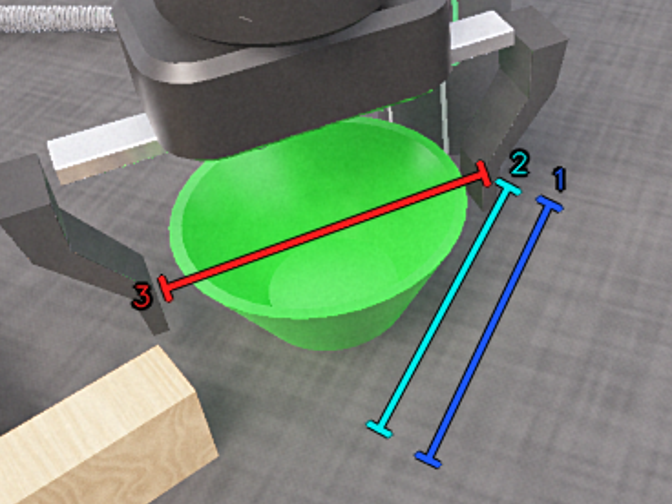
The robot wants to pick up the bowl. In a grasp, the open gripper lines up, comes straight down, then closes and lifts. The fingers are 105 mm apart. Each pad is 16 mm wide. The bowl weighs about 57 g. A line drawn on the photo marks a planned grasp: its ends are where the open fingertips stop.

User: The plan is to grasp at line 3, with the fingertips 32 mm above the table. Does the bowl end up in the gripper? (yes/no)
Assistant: yes
